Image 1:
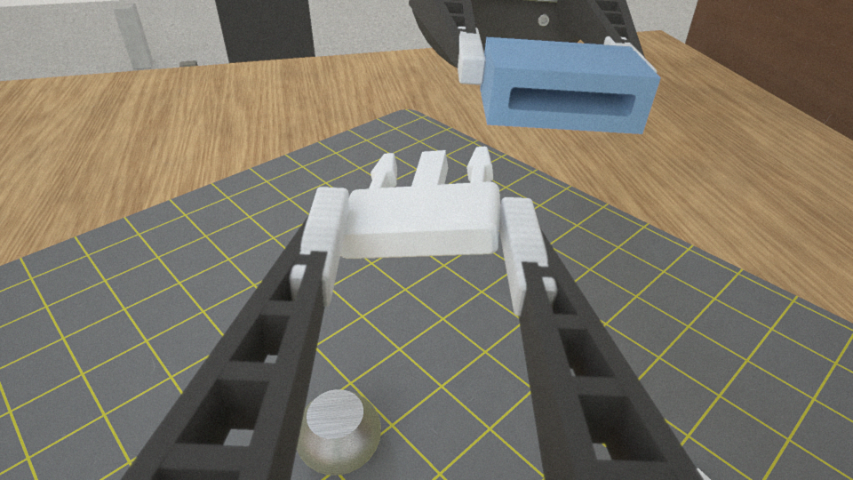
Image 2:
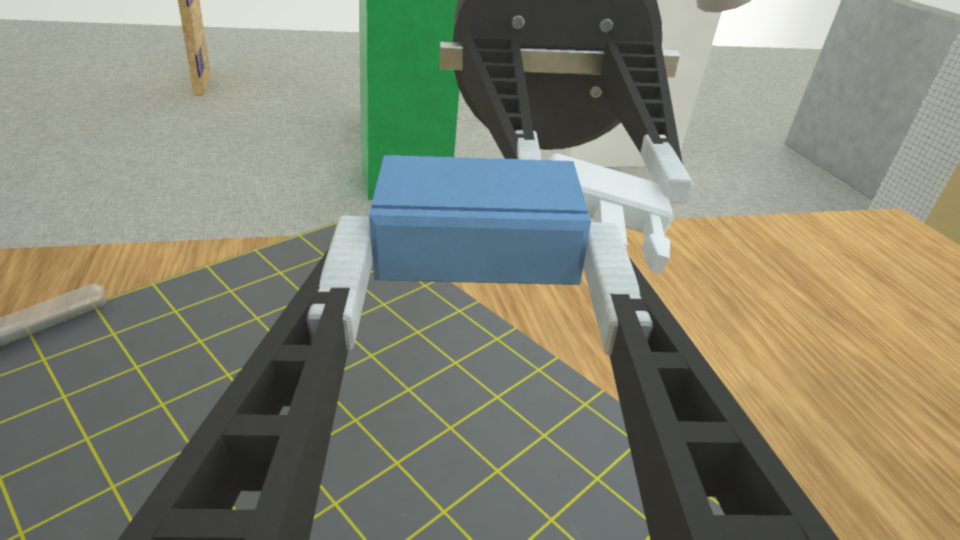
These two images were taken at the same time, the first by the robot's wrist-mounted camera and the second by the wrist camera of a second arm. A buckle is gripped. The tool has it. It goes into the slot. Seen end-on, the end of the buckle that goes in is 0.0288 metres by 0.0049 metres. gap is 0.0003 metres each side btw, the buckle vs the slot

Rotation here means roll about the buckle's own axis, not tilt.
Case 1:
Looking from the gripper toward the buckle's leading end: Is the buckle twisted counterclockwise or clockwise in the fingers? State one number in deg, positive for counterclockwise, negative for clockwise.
12
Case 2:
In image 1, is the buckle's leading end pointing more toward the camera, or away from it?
Away
